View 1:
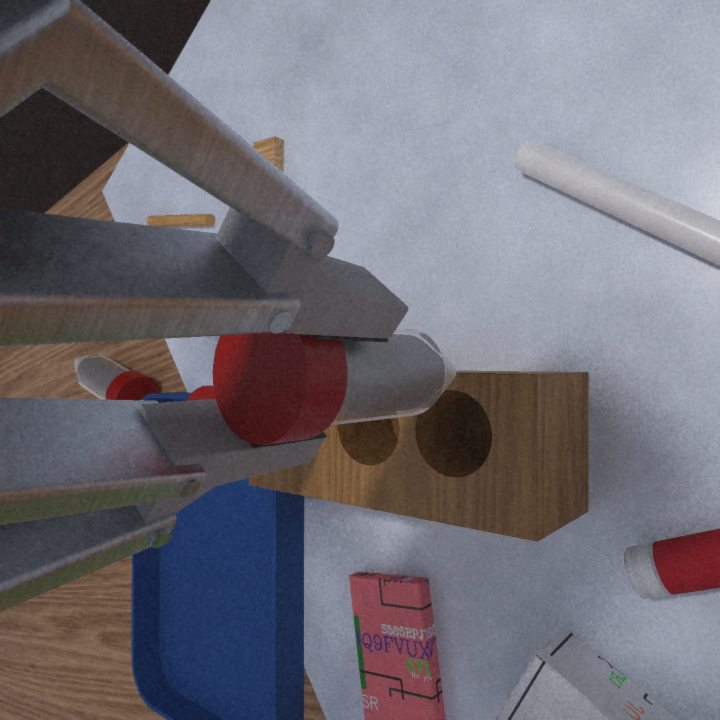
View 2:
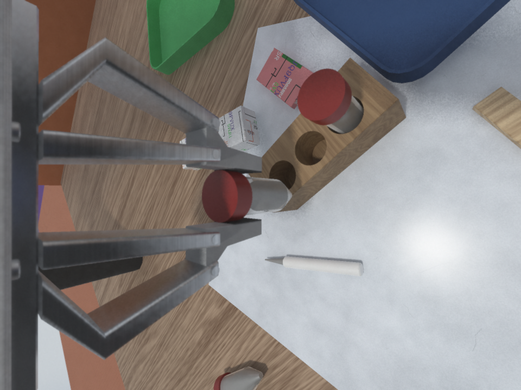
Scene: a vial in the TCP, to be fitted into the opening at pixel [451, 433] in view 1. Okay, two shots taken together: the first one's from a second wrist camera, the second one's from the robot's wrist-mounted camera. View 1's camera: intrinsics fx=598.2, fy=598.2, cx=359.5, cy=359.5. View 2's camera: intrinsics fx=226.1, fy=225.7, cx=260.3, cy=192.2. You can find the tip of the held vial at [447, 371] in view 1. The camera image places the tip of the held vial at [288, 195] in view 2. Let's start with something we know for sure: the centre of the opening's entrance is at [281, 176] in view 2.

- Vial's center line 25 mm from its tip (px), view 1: [400, 372]
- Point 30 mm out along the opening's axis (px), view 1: [397, 443]
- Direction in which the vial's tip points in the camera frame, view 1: [0.63, 0.01, 0.78]
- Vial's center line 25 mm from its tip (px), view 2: [271, 195]
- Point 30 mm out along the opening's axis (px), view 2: [260, 173]
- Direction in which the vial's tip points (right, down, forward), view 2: [0.61, 0.00, 0.79]
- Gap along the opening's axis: 6.2 mm
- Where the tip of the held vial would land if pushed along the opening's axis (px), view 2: [292, 195]
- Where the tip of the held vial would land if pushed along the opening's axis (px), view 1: [457, 371]

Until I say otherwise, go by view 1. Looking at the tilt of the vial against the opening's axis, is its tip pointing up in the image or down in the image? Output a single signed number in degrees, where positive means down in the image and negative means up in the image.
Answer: 0

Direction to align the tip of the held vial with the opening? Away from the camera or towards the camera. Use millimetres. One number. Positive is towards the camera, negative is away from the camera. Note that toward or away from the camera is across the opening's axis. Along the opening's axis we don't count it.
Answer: -4.6

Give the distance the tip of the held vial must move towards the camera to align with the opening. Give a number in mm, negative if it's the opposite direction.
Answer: -4.6

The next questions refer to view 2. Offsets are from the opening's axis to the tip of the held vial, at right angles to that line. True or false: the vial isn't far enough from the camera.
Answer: True

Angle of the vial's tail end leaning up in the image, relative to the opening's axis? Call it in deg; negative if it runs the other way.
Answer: 0
